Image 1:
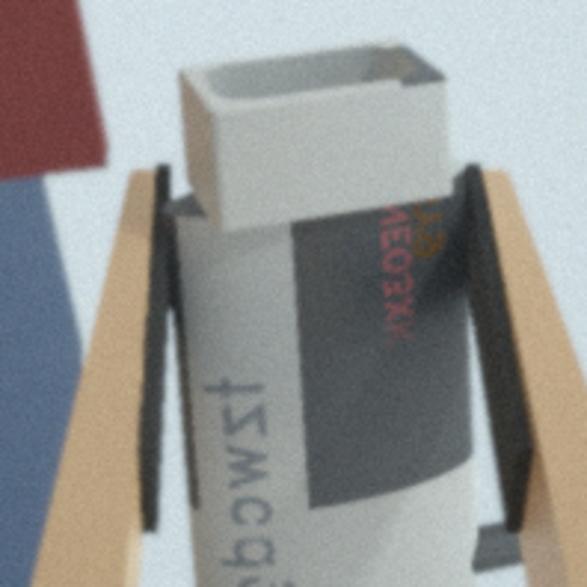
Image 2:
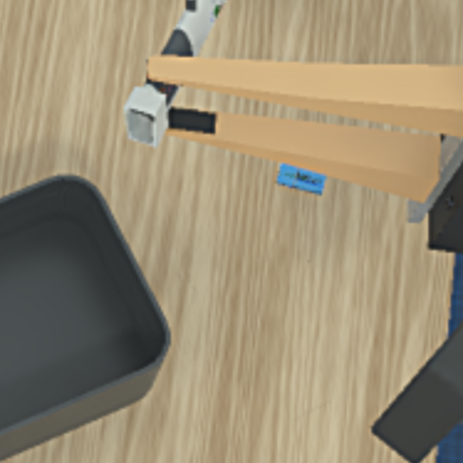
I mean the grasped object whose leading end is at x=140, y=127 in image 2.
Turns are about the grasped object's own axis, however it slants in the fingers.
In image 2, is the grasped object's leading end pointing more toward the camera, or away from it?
toward
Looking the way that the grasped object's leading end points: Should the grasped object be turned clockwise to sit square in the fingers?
no
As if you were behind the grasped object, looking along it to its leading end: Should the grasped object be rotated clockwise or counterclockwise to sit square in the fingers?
counterclockwise
